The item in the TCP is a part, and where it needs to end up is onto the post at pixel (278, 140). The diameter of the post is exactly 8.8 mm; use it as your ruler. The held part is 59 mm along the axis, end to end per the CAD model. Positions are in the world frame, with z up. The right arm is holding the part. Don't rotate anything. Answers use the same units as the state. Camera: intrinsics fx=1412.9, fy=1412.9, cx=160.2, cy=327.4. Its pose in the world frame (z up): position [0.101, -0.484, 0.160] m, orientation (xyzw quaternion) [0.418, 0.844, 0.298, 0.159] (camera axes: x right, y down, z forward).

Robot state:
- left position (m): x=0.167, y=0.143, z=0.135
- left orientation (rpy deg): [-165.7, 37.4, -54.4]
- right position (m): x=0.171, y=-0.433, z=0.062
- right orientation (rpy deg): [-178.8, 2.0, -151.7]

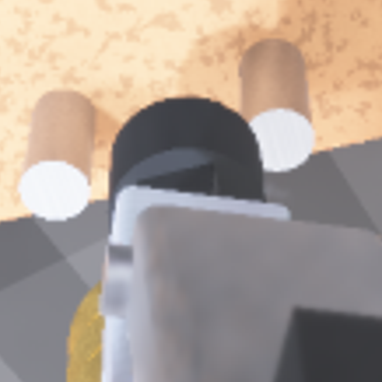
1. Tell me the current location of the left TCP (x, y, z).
x=0.167, y=0.143, z=0.135

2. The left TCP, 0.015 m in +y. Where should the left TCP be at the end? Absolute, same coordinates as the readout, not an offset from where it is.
x=0.167, y=0.158, z=0.135

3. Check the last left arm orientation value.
[-165.7, 37.4, -54.4]

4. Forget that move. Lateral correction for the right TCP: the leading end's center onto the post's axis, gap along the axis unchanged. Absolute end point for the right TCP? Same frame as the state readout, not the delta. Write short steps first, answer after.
Now at x=0.171, y=-0.433, z=0.062
Move by x=-0.004, y=0.011, z=0.000
x: 0.171 - 0.004 = 0.167
y: -0.433 + 0.011 = -0.422
z: 0.062 + 0.000 = 0.062
Answer: x=0.167, y=-0.422, z=0.062
